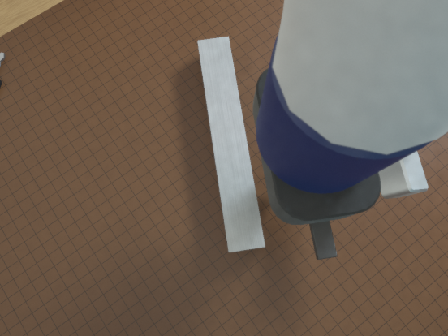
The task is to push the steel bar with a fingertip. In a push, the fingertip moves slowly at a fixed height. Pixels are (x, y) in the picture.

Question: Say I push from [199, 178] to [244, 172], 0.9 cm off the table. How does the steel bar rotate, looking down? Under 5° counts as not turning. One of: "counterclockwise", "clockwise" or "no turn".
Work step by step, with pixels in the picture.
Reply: In the picture, it goes mostly right.
The center of mass is at [228, 140].
The push's line passes below the center of mass.
Pushing right, below the center of mass, turns it counterclockwise.
Answer: counterclockwise
